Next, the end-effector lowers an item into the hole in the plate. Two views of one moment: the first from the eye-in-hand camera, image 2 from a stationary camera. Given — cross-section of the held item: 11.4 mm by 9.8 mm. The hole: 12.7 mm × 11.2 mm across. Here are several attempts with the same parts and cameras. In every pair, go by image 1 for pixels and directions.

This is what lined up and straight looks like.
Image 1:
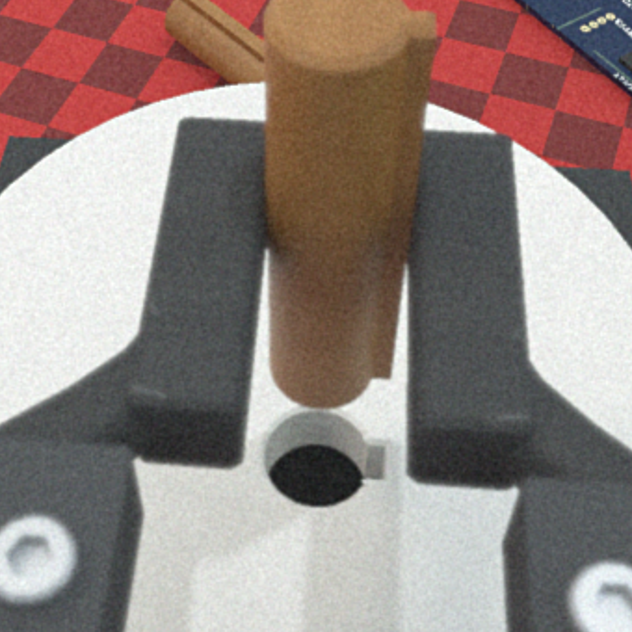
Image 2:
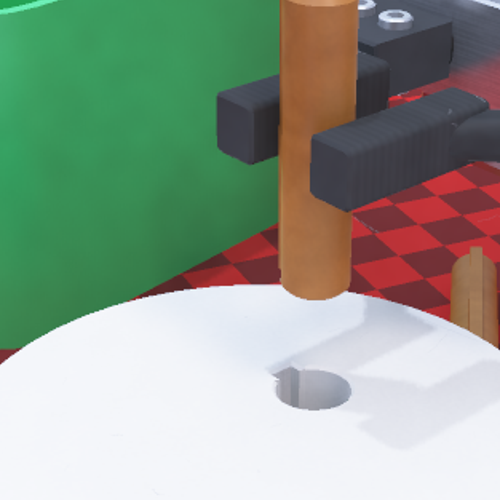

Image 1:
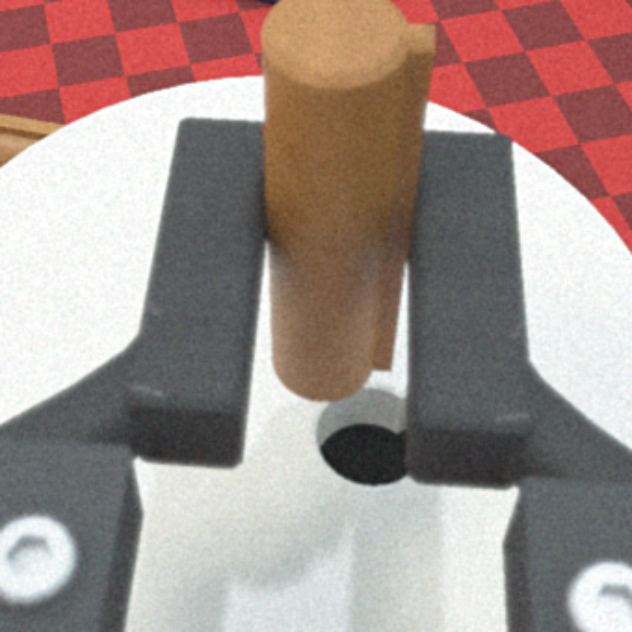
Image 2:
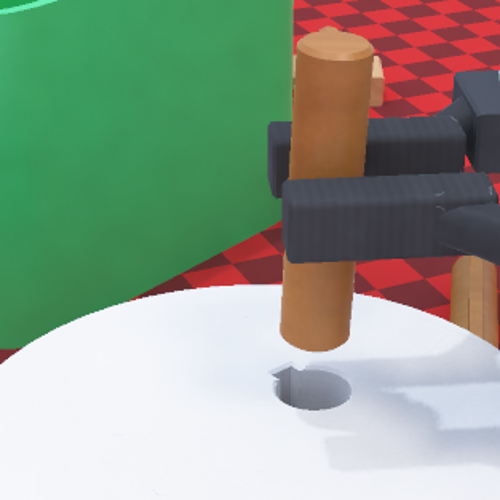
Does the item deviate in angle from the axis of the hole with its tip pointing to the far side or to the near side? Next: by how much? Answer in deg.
2.7 degrees to the far side
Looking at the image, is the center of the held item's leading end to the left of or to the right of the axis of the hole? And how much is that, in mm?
5.3 mm left
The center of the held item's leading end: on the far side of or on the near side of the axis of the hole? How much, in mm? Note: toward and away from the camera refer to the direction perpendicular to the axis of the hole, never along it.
0.6 mm to the far side
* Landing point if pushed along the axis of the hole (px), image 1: (319, 422)
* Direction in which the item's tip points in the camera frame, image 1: [0.03, 0.64, 0.77]

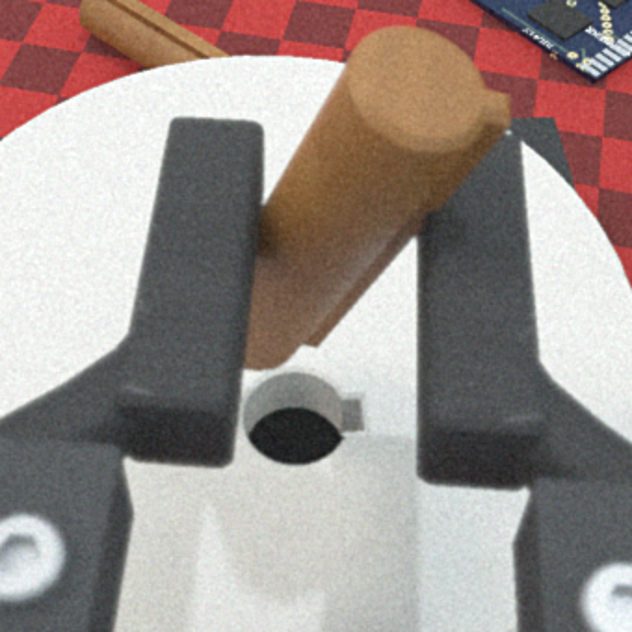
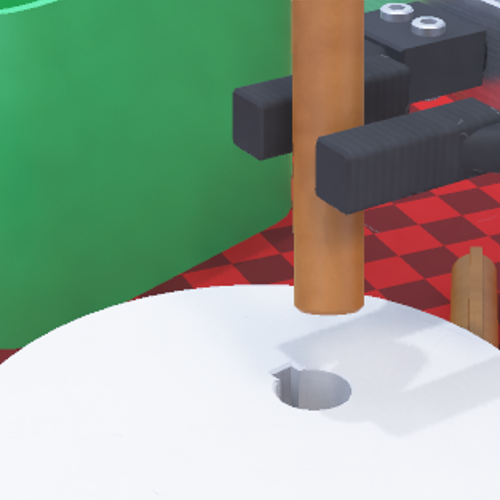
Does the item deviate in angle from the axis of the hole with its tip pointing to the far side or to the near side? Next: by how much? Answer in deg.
12.2 degrees to the far side
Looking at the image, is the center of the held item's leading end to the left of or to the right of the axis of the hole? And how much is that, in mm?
4.2 mm left
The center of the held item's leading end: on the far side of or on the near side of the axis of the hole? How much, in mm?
1.0 mm to the far side
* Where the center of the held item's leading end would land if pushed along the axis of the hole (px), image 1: (255, 407)
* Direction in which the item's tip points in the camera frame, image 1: [-0.26, 0.48, 0.84]

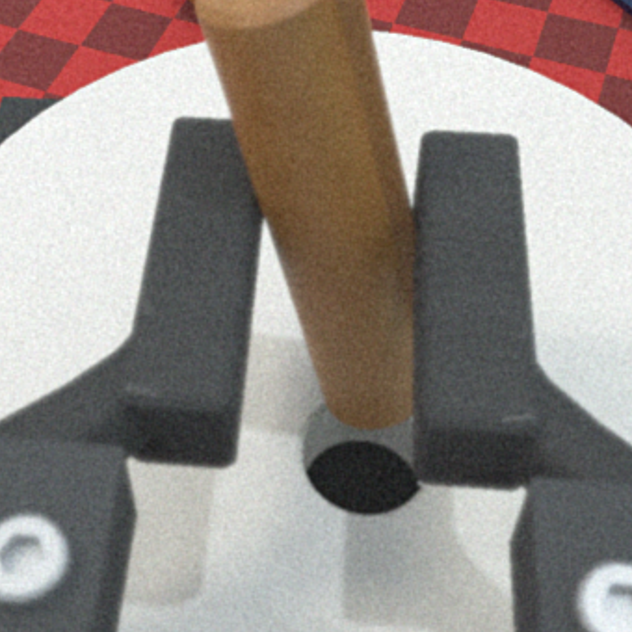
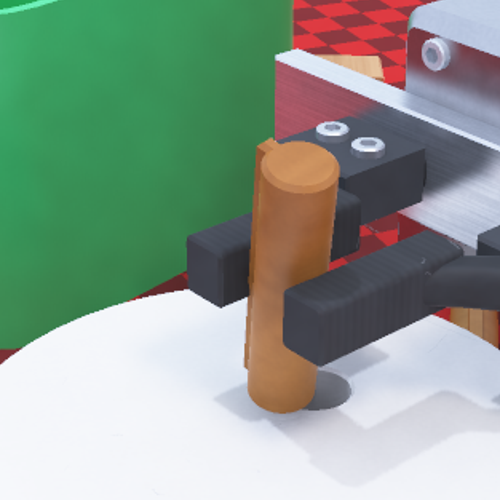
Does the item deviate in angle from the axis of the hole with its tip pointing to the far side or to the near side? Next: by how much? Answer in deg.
7.6 degrees to the near side
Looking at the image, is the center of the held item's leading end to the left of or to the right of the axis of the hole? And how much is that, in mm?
0.5 mm right
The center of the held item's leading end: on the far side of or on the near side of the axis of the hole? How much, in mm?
5.6 mm to the far side
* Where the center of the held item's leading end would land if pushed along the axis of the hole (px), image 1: (377, 398)
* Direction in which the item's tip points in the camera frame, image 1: [0.25, 0.77, 0.59]
